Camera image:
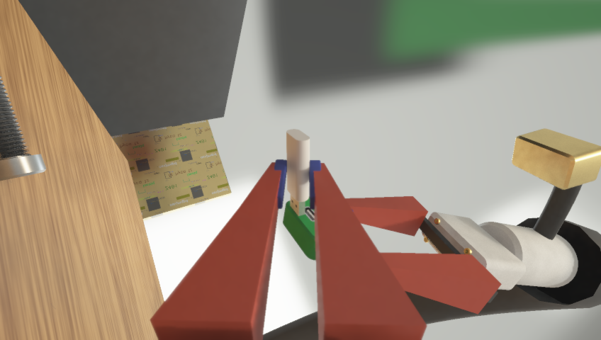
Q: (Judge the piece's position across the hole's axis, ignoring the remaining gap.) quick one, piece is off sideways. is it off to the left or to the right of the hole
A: to the left
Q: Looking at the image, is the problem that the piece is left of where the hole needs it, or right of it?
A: It's left of it.
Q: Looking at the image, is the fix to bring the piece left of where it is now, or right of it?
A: The fix is to bring it right.
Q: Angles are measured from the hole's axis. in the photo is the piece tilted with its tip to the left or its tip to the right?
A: right
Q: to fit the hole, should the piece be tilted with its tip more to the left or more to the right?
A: left
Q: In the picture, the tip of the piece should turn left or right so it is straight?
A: left
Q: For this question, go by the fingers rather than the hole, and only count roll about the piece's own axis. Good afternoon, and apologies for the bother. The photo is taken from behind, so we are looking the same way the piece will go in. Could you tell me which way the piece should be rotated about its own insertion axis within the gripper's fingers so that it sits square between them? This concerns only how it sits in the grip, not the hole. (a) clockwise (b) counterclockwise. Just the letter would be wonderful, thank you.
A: a
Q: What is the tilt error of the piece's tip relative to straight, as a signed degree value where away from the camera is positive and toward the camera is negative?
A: +2°
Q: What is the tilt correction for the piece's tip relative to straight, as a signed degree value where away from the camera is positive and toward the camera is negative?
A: -2°
